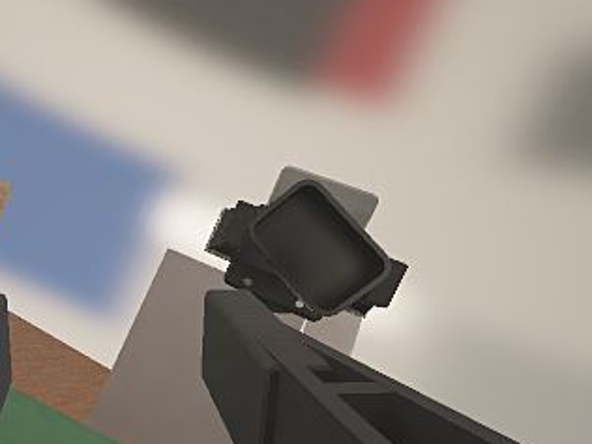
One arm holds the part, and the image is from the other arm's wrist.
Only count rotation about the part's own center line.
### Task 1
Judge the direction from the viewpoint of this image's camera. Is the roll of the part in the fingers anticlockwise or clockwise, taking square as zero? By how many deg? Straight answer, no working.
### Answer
27° clockwise

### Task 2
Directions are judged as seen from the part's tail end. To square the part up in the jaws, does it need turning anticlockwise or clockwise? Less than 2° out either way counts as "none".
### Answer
Clockwise

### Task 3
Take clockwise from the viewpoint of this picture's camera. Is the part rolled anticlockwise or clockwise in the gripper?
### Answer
Clockwise

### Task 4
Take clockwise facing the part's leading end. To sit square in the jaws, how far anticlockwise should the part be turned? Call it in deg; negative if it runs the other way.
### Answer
+27
